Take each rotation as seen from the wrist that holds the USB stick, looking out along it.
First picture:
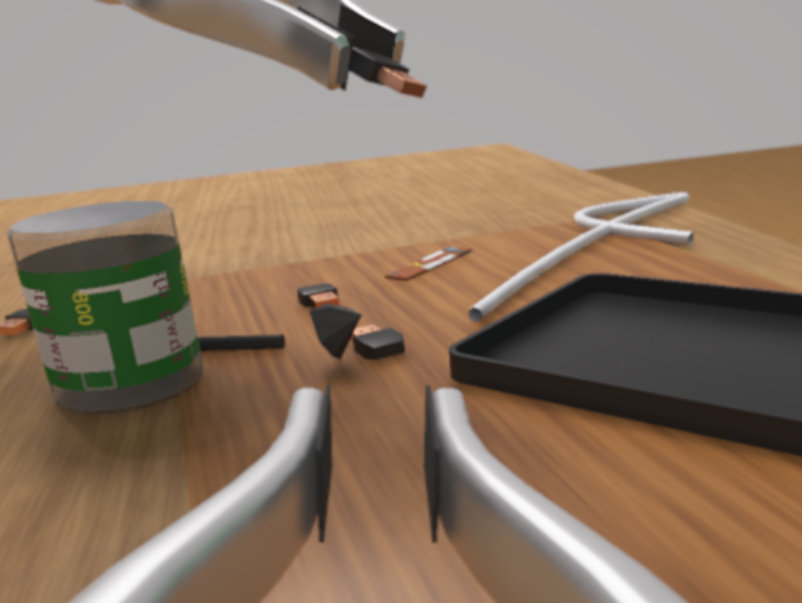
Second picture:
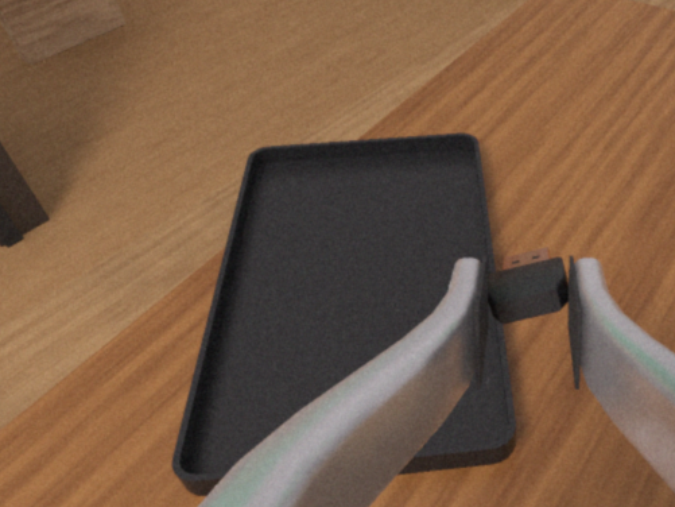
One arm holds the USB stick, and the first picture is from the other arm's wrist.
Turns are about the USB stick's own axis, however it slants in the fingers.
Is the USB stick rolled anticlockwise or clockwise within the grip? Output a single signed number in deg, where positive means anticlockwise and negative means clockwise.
+14
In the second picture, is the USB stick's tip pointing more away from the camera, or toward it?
away
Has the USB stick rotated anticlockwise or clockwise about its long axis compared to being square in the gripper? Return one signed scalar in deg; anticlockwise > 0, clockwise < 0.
+14
